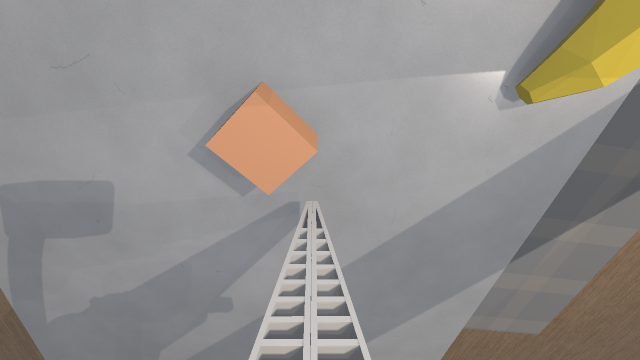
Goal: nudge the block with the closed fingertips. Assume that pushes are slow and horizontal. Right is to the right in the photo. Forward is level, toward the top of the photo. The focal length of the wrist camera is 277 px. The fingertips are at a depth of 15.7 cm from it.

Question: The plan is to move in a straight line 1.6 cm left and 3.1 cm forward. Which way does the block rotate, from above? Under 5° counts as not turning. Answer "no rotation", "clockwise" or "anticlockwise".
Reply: no rotation
